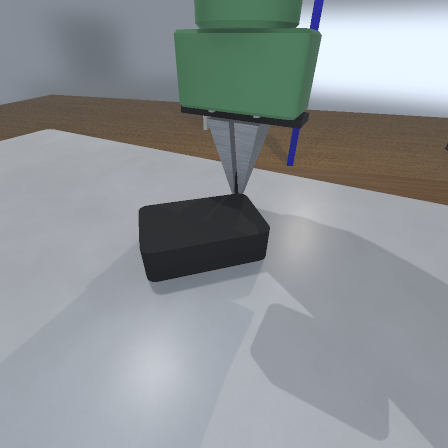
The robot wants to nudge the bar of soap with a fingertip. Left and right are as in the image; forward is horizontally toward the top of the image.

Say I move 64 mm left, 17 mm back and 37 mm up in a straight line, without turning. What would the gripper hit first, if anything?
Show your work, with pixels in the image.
Path of the gripper's tip: (237, 193) to (155, 160)
Height above the table: 13 mm to 51 mm
Nothing is in the way.
Answer: Nothing
